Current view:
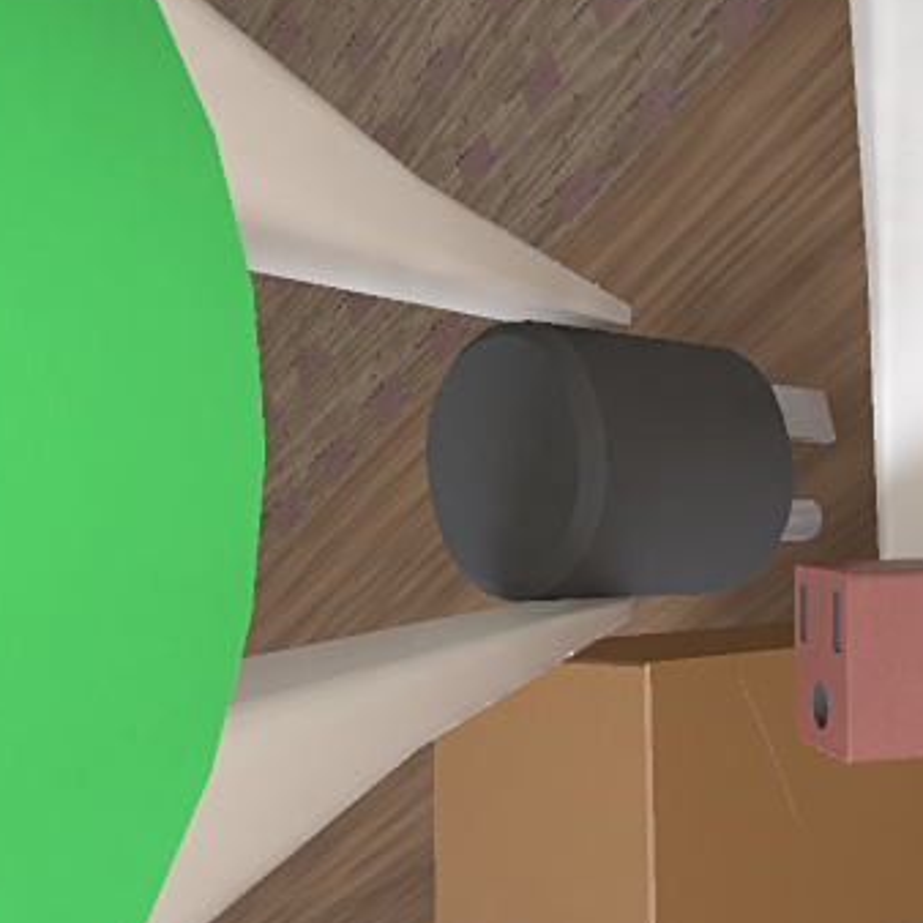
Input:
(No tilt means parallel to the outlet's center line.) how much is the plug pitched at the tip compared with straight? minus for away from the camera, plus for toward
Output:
-33°
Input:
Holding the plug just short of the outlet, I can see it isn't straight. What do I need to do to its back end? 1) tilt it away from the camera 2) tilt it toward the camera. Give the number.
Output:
1
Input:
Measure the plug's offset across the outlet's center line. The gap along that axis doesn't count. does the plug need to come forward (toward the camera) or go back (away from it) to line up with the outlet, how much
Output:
back, 3.7 mm
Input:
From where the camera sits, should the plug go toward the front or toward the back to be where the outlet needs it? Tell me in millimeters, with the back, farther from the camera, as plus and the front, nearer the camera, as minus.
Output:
+3.7 mm
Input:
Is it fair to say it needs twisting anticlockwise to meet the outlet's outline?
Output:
No
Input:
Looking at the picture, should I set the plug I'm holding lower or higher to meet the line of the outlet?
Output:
lower
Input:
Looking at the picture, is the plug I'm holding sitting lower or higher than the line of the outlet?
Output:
higher
